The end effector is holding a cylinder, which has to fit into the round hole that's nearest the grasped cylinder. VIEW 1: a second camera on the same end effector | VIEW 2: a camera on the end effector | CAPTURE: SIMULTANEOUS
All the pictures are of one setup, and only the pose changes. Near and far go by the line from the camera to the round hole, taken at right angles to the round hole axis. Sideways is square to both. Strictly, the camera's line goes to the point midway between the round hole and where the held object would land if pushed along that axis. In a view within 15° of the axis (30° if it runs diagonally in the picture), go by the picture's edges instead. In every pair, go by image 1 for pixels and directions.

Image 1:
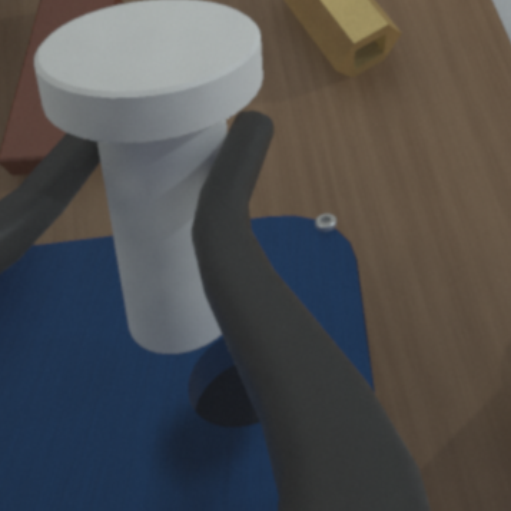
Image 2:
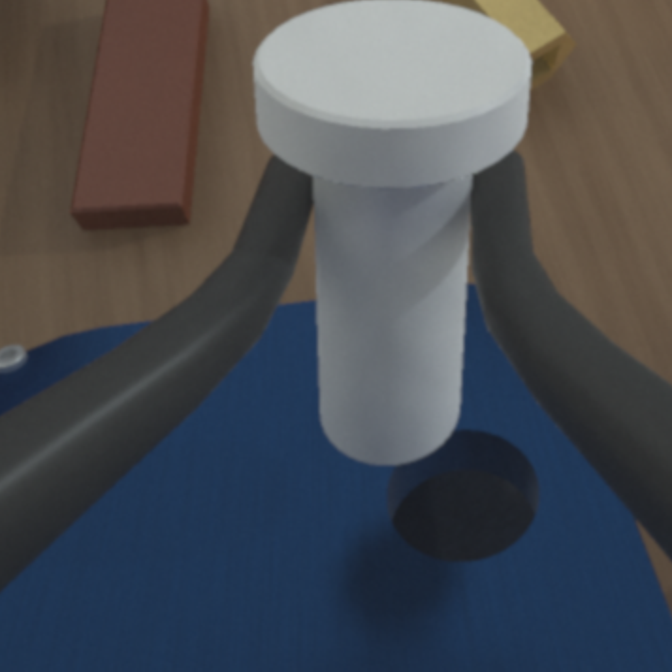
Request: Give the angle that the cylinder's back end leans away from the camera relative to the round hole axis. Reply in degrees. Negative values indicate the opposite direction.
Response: -4
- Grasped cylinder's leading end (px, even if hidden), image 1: [186, 311]
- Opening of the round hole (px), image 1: [249, 373]

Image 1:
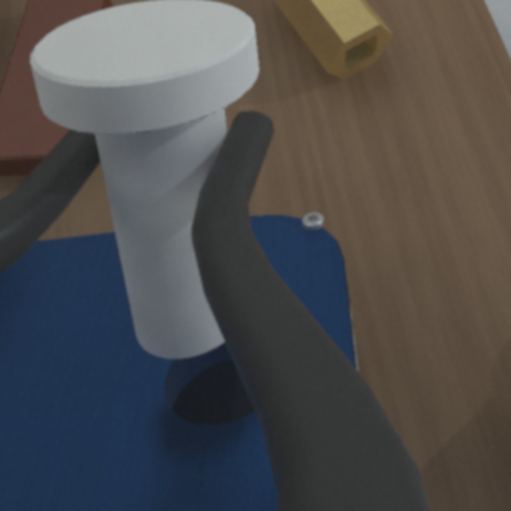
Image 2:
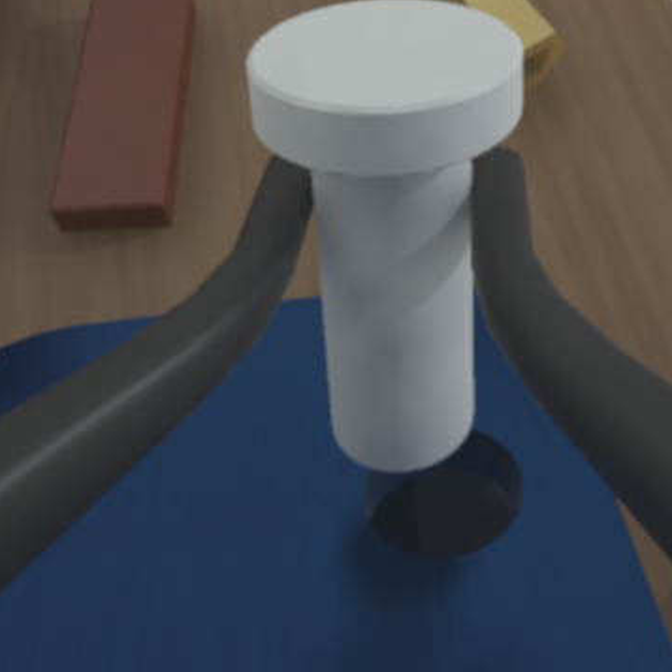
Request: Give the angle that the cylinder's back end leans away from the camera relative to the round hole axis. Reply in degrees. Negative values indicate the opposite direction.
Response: -2
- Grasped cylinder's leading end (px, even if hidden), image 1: [193, 317]
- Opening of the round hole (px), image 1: [228, 370]

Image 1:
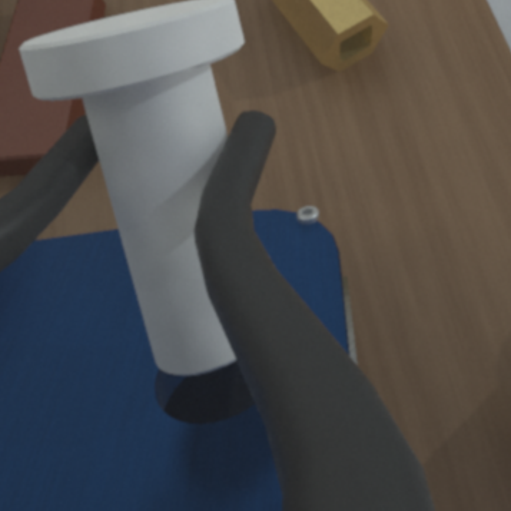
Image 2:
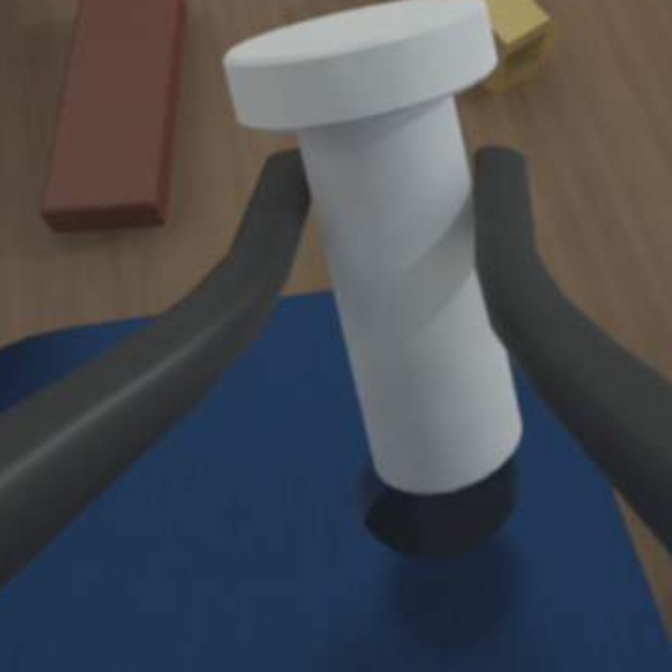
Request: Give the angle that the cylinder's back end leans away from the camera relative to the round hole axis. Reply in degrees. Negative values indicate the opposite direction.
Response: 14
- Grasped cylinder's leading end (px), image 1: [216, 339]
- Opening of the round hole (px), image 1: [220, 367]

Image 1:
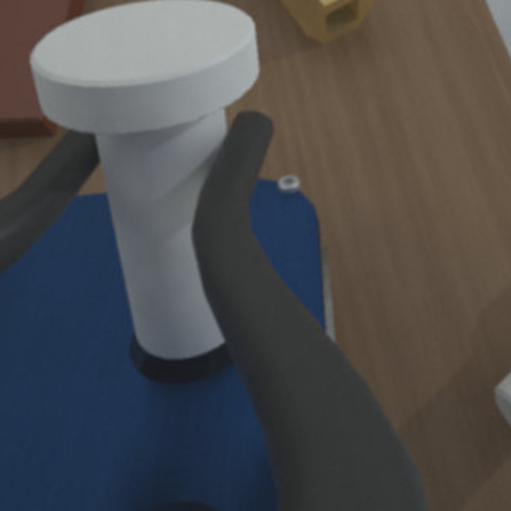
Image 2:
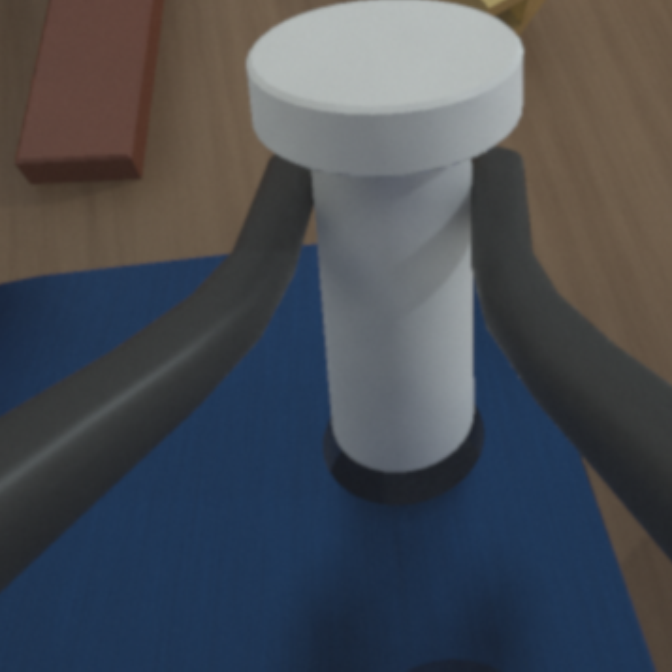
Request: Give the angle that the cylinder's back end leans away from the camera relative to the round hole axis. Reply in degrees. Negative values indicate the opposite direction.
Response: 0
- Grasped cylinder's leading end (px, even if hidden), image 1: [193, 317]
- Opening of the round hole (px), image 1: [195, 330]

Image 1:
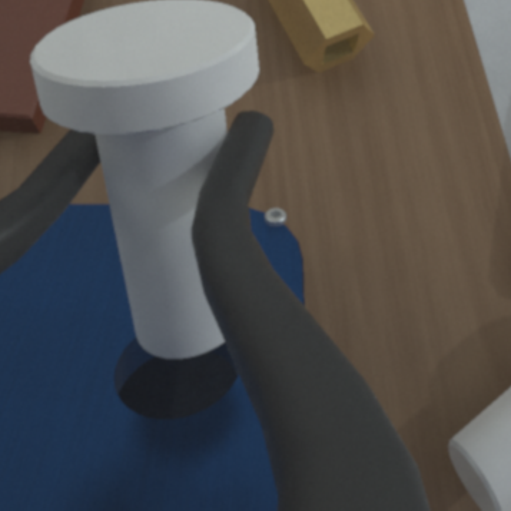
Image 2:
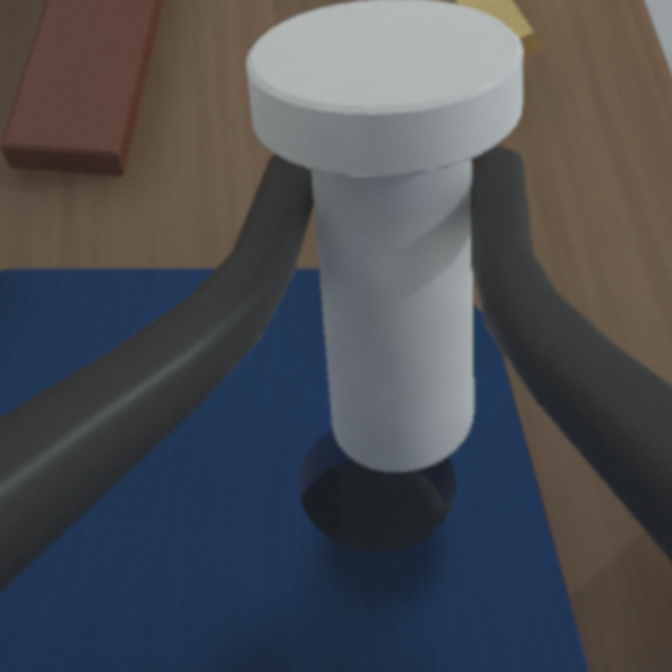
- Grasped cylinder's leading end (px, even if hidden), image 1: [193, 317]
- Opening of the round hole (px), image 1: [179, 364]
